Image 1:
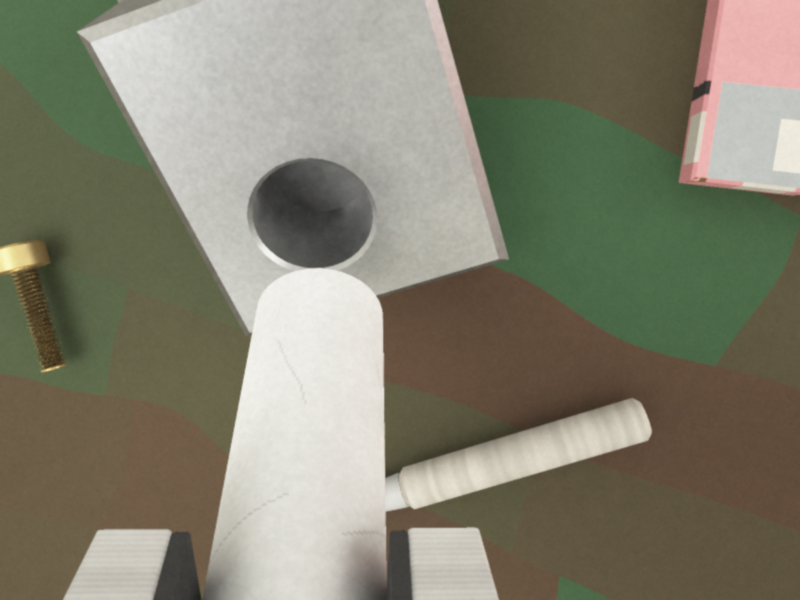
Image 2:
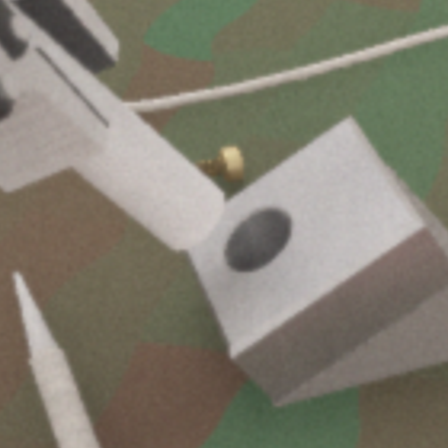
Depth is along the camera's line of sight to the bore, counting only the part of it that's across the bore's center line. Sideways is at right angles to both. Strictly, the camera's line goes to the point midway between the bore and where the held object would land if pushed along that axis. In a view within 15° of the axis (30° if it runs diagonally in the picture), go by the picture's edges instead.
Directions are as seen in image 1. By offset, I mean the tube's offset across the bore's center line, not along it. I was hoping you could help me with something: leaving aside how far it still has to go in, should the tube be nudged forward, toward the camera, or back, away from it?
forward
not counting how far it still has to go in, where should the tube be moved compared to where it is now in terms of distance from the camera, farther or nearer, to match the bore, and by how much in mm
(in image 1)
nearer, 7.3 mm
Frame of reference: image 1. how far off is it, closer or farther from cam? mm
farther, 7.3 mm
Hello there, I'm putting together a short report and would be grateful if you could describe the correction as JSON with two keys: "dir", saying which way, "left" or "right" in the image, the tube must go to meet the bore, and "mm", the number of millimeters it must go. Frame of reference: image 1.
{"dir": "left", "mm": 2.5}
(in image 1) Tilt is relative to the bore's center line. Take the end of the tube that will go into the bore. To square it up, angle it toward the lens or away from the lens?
Away from the lens
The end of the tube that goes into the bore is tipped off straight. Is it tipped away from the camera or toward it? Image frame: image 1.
toward
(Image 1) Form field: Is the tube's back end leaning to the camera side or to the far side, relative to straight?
The back end leans 8° to the far side.
